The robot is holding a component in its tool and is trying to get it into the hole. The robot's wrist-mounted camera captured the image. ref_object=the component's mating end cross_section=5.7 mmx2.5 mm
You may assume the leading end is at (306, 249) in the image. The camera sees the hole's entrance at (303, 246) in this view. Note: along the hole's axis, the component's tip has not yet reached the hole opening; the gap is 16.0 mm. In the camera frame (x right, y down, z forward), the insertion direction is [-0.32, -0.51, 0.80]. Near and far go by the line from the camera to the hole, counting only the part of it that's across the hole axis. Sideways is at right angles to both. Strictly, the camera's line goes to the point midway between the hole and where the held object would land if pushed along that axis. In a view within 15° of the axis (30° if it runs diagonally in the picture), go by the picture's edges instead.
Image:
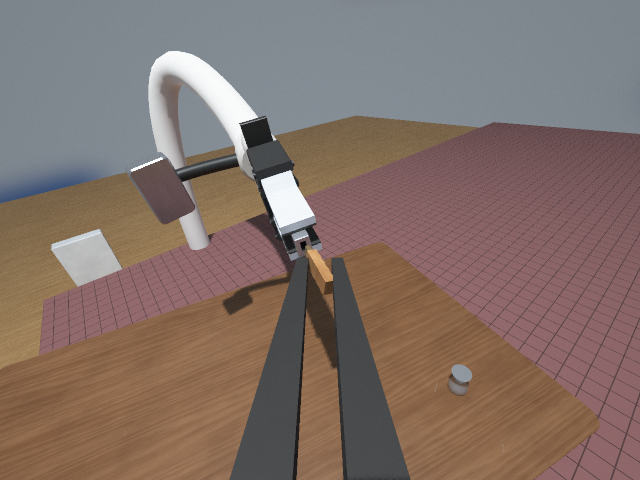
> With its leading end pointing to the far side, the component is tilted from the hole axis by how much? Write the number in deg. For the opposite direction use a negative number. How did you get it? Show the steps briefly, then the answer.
If it were straight, the component would be seen about 38° from end-on
It's seen about 42° from end-on
Its rear end leans 42 - 38 = 4° to the far side, so its leading end points to the near side
Answer: -4

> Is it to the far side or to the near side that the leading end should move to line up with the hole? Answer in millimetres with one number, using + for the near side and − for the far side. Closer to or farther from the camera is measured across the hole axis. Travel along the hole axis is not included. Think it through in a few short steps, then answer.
Leading end at (306, 249), hole at (303, 246)
Gap along the axis ≈ 16.0 mm
Pushed straight in, it lands at (299, 235)
Its miss has a component of 11.6 px to the near side
Scale that way ≈ 1.31 px/mm
Offset = 11.6 / 1.31 = 8.9 mm
Answer: -8.9
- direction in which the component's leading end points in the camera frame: [-0.37, -0.55, 0.75]
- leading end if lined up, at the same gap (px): (311, 260)
